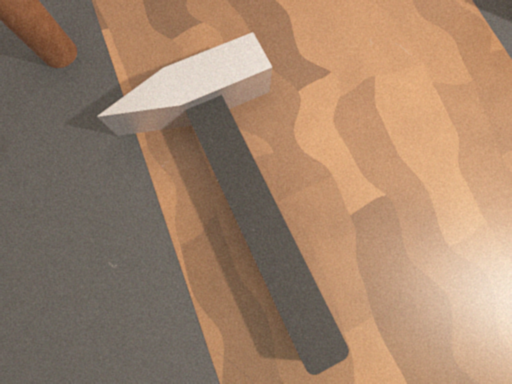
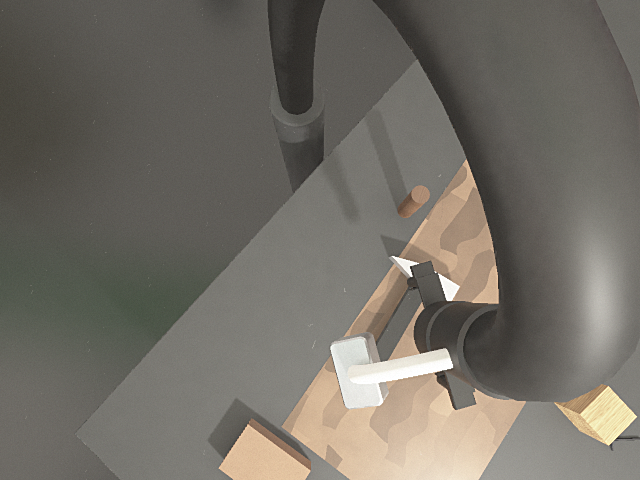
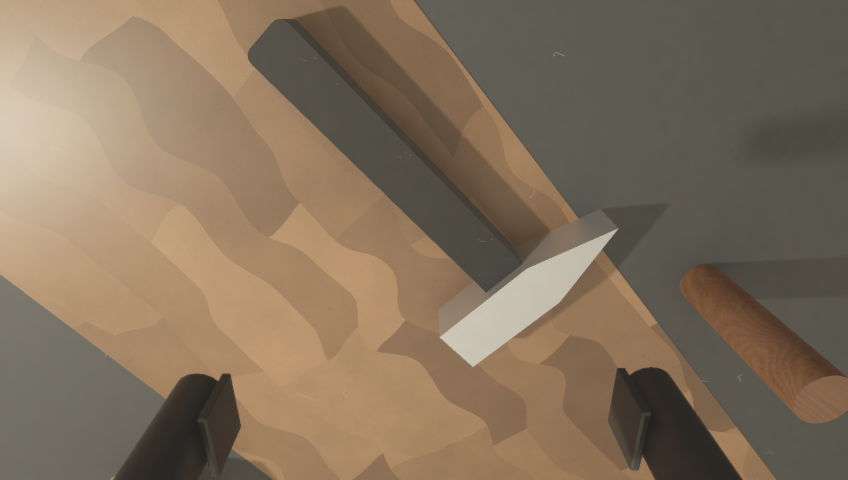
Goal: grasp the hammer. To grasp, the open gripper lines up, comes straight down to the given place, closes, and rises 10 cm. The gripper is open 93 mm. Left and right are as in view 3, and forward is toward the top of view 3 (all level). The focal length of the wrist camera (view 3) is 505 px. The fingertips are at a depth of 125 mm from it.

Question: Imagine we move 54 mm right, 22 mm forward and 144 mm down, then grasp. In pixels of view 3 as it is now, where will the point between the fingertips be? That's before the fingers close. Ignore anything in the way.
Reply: (531, 159)

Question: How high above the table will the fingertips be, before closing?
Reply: 14 mm

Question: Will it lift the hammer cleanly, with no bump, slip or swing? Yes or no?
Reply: No

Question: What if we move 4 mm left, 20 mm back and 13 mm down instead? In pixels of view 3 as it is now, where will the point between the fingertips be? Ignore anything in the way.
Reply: (409, 421)

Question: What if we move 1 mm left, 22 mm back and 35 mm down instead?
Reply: (420, 377)

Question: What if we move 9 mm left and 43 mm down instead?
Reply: (394, 306)

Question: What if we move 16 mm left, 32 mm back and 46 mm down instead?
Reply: (377, 379)

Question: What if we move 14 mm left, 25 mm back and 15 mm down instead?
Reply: (376, 427)

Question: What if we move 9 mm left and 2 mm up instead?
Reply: (386, 403)
